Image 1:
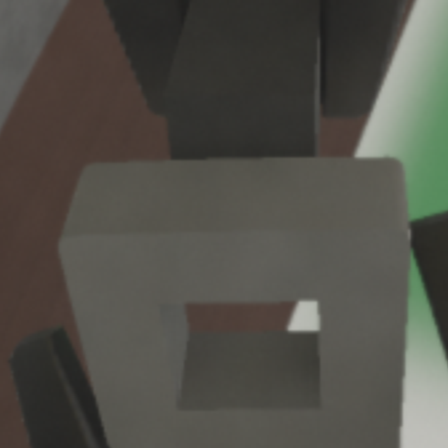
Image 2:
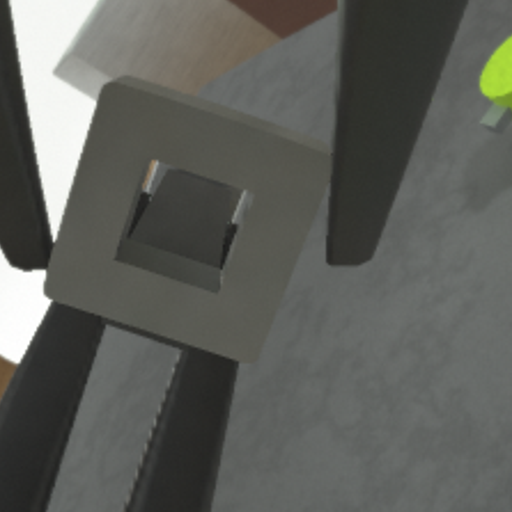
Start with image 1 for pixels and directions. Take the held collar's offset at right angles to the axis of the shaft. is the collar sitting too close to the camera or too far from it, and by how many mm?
too far from the camera, 14.3 mm
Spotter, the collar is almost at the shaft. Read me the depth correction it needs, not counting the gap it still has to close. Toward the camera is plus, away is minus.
+14.3 mm
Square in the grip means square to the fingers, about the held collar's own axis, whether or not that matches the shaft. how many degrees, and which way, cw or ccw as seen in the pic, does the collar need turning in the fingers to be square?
20° ccw
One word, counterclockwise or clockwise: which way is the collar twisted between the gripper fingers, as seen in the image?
clockwise
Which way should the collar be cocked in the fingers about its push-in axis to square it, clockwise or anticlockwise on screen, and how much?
anticlockwise, 20°
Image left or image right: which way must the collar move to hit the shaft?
Image left
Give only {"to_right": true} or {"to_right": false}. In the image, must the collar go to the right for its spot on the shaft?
{"to_right": false}
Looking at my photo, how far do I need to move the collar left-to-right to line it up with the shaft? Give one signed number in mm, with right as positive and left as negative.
-2.3 mm
